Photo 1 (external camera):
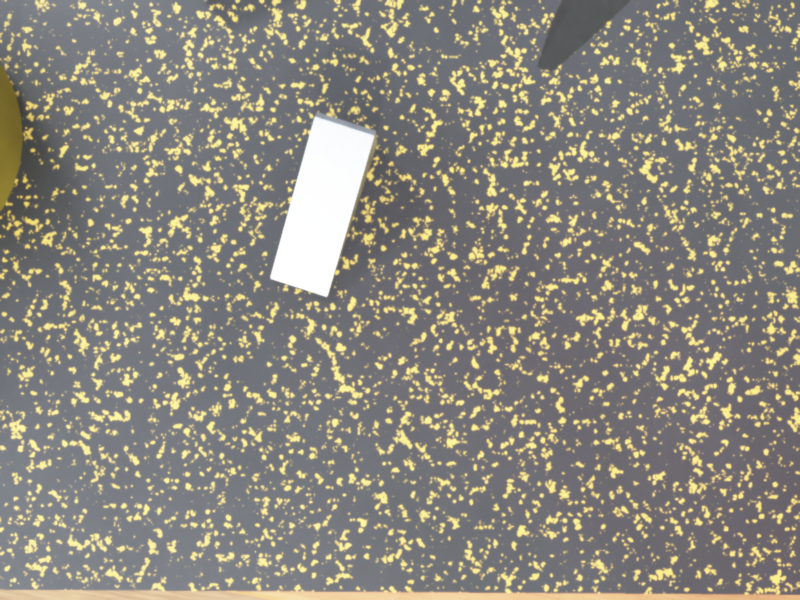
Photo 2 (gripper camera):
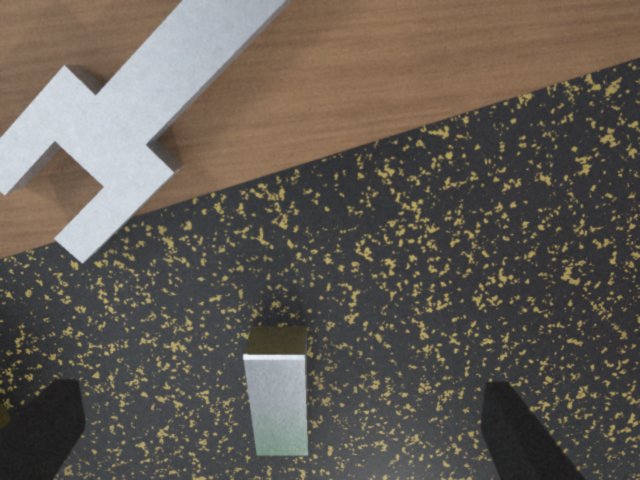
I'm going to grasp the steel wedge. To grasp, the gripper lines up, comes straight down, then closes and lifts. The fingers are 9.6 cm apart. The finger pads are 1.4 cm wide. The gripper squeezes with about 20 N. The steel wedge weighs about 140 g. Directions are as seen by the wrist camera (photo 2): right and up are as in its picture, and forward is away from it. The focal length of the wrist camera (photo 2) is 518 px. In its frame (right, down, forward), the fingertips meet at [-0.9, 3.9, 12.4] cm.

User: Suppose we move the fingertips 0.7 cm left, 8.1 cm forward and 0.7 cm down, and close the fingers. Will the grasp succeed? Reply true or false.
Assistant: true
